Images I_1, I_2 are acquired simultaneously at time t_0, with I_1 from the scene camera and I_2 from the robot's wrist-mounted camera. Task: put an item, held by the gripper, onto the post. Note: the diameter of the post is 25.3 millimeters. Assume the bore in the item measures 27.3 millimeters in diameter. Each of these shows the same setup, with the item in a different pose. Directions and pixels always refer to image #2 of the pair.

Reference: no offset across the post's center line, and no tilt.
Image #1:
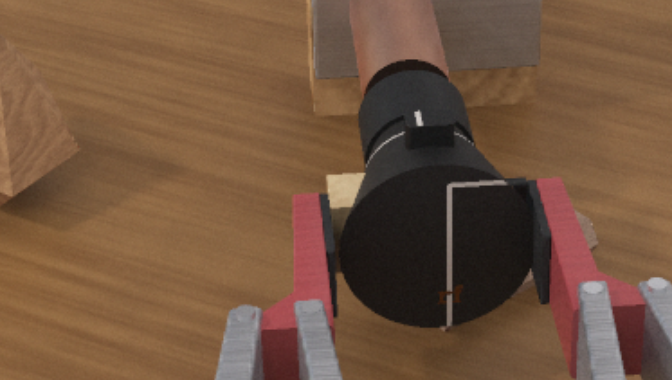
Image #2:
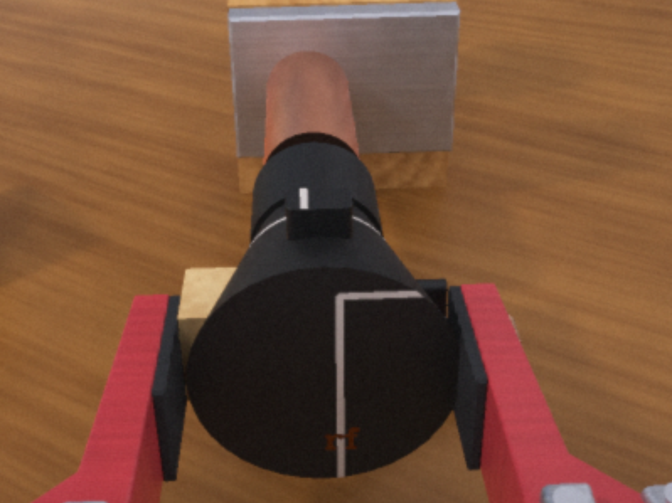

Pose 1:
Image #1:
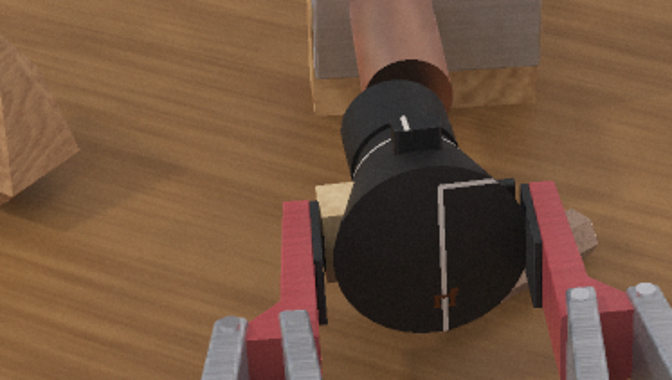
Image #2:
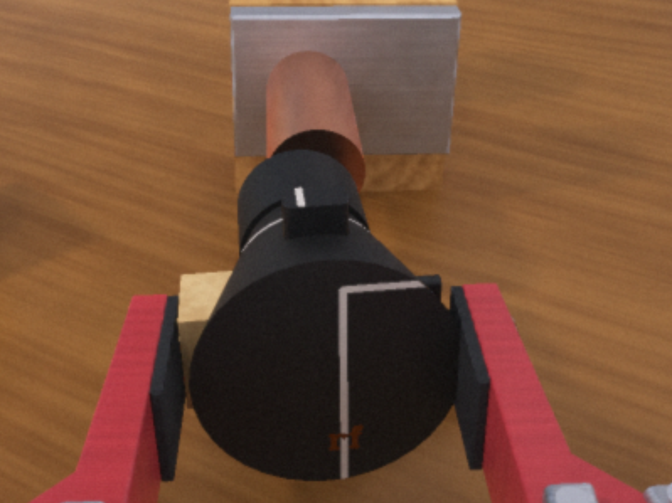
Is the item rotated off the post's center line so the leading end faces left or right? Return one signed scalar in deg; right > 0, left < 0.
-3
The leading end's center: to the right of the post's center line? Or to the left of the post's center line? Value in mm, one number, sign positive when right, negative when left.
-5.2
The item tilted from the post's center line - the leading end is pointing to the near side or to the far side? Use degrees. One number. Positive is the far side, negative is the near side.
2
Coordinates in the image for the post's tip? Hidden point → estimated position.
(316, 173)

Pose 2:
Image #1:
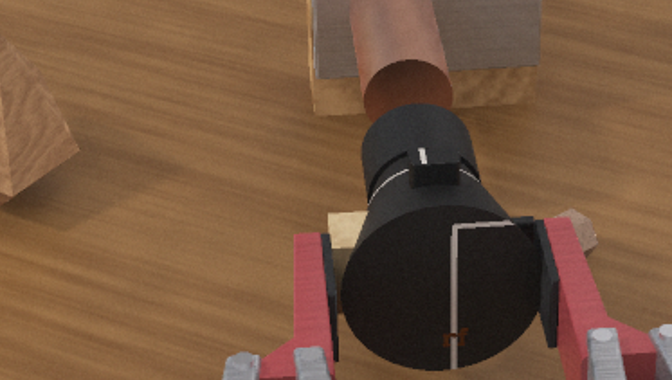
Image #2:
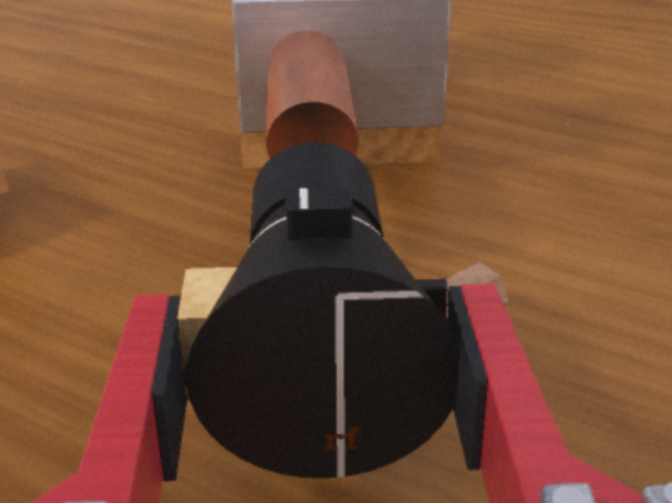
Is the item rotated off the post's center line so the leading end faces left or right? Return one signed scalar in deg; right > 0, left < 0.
0
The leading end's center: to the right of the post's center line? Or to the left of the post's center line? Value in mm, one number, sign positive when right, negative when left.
-0.6
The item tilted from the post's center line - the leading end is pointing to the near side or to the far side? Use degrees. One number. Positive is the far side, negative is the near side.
0
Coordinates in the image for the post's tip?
(312, 143)

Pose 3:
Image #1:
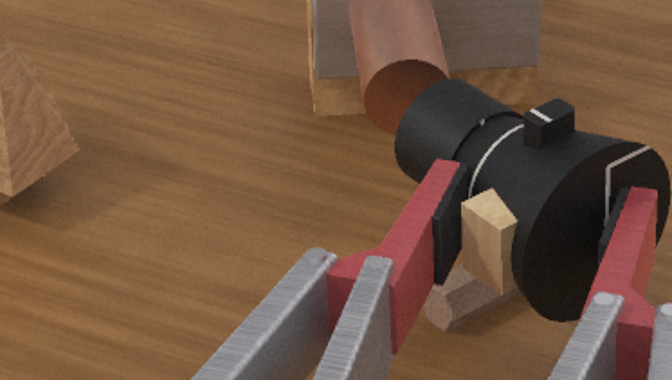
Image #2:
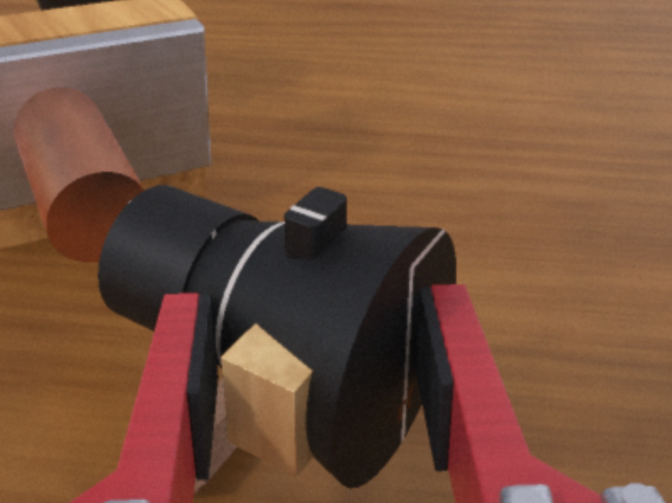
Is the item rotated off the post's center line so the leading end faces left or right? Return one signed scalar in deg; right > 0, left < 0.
-31
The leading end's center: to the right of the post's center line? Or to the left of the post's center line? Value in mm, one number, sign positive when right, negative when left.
6.5
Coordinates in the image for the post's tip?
(99, 218)

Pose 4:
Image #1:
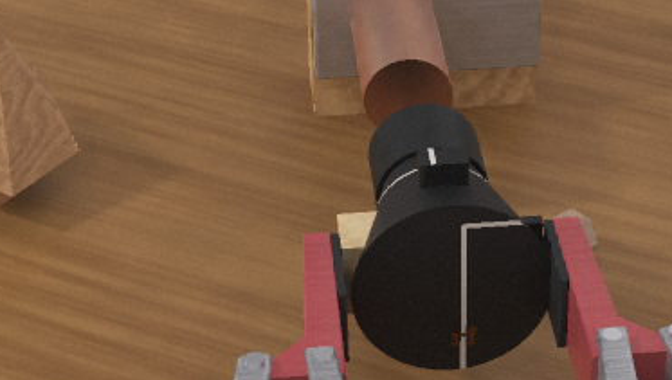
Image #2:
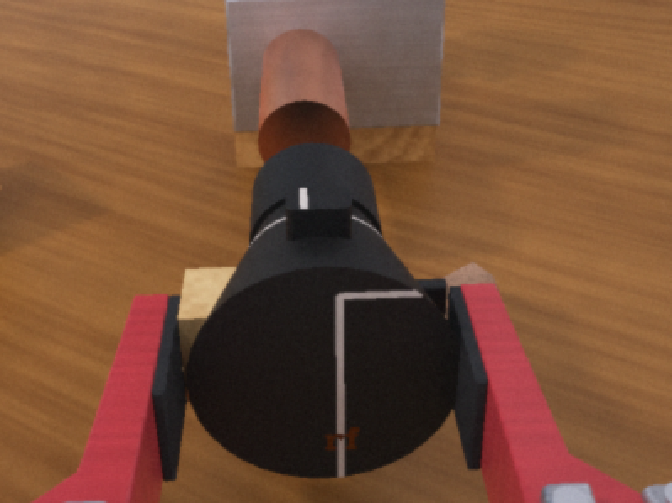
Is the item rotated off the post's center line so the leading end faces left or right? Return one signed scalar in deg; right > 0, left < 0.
0
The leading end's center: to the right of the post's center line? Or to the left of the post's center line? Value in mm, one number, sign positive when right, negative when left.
1.4
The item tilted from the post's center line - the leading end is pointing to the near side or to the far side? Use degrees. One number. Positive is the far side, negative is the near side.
0
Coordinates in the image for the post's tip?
(304, 142)

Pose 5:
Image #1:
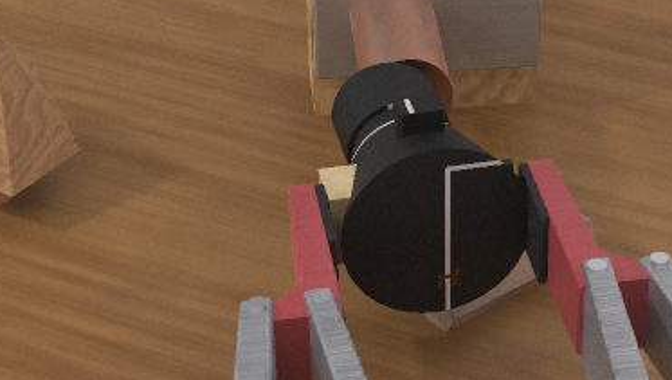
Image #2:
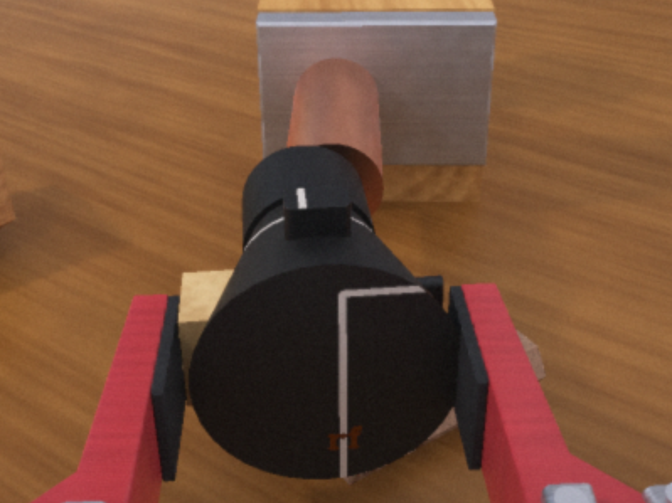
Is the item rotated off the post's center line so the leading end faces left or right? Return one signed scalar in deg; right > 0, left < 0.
-7
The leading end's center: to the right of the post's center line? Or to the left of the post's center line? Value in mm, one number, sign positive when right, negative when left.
-7.0
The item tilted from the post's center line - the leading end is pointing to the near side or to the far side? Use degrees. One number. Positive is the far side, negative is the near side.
1
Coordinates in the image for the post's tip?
(332, 188)
